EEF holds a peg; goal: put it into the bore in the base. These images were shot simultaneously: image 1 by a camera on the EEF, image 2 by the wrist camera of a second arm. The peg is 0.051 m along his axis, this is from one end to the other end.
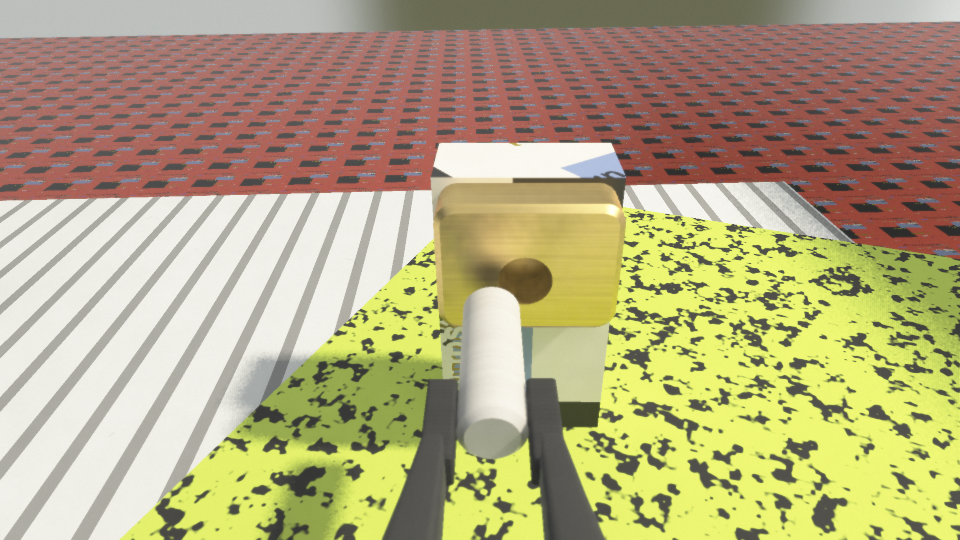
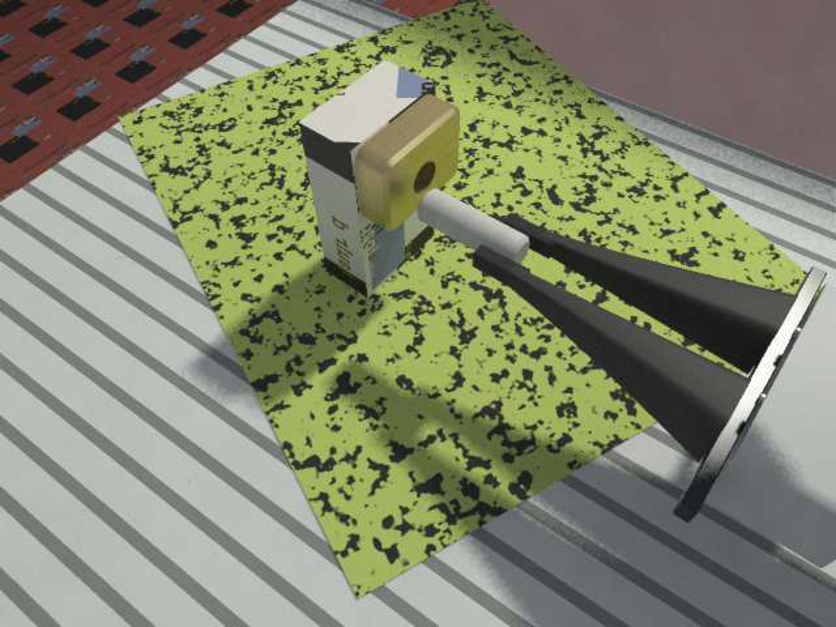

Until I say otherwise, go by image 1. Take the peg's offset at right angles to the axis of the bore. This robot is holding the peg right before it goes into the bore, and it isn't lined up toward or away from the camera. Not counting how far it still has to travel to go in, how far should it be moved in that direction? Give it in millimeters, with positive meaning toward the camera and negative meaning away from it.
+3 mm
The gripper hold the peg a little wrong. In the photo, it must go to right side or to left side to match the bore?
Right side
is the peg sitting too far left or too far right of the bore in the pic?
too far left
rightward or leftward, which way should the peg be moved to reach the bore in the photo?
rightward
